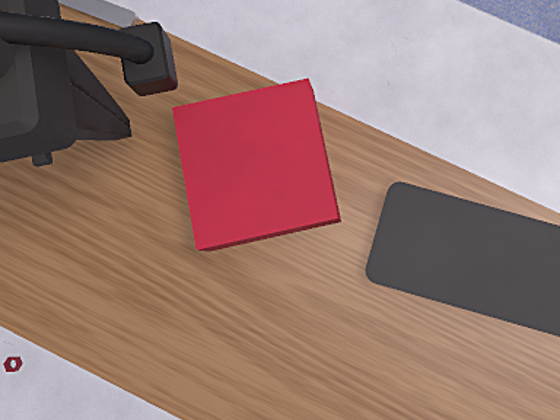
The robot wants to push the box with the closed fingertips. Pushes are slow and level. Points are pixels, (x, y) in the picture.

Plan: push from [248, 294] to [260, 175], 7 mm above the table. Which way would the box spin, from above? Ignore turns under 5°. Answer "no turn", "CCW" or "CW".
no turn
